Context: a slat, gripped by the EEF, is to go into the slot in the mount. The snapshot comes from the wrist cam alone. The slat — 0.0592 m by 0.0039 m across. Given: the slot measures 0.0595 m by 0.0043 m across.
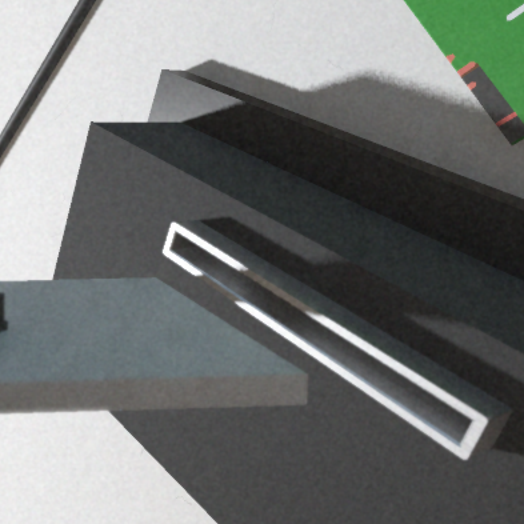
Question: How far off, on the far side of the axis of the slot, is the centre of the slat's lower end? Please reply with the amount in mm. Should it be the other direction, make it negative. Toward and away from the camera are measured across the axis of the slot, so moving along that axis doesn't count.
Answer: +2
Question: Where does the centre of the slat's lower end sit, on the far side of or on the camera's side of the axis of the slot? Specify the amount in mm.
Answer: Far side, 2 mm
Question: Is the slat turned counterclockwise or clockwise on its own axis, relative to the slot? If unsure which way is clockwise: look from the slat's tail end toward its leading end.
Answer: Counterclockwise
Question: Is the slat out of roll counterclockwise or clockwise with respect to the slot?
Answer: Counterclockwise
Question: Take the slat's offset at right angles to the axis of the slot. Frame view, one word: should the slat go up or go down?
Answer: down
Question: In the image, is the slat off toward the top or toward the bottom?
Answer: Top
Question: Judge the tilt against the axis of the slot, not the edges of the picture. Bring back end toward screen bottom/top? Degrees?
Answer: Toward screen bottom, 9.8°
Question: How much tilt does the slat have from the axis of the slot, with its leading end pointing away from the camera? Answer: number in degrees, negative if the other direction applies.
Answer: -25.5
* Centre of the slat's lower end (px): (213, 325)
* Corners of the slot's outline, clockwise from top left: (175, 231), (471, 420), (459, 444), (170, 249)
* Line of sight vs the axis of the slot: 37.2°
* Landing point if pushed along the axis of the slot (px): (280, 311)
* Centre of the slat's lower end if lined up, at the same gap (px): (224, 333)
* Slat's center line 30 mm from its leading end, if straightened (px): (71, 354)
